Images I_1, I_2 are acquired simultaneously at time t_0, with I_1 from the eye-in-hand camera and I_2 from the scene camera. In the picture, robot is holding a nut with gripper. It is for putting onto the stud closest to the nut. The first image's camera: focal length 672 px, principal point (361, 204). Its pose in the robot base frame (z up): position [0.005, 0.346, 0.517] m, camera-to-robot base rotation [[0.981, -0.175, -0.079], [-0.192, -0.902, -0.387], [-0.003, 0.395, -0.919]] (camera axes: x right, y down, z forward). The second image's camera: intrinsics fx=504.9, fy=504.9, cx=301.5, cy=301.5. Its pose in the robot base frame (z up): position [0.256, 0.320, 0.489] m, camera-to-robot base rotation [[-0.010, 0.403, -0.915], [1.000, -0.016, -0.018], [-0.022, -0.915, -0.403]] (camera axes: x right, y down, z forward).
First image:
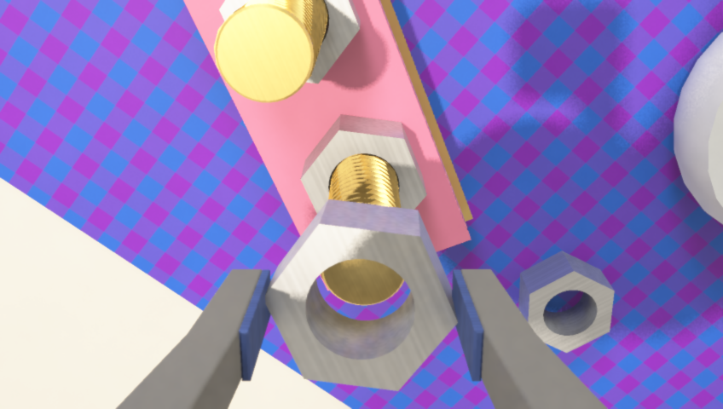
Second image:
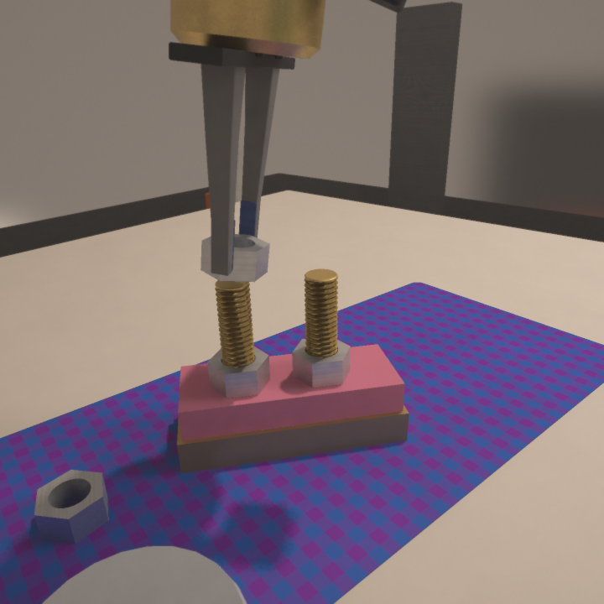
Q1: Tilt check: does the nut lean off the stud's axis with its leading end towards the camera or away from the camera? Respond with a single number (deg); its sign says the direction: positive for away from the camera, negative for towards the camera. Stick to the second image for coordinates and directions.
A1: 0
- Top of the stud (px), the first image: (364, 269)
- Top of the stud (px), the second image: (232, 282)
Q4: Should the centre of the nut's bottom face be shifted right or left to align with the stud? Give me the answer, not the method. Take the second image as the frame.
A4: Left
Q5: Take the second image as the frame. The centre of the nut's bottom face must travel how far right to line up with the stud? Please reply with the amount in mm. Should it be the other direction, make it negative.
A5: -1.8
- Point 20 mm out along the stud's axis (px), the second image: (229, 248)
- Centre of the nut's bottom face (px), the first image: (364, 276)
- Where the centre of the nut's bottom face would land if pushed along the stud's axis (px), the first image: (364, 261)
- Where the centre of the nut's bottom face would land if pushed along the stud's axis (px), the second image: (235, 282)
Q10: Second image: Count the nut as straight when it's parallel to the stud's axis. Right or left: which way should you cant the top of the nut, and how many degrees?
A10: Left, 8 degrees
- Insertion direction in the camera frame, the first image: [0.00, -0.39, 0.92]
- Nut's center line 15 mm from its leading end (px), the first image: (360, 305)
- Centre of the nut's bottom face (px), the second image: (234, 271)
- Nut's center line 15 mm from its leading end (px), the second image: (236, 245)
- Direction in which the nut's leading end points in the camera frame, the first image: [0.05, -0.28, 0.96]
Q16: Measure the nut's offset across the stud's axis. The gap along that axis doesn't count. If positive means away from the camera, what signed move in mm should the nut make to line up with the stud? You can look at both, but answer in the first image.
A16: +2.0 mm
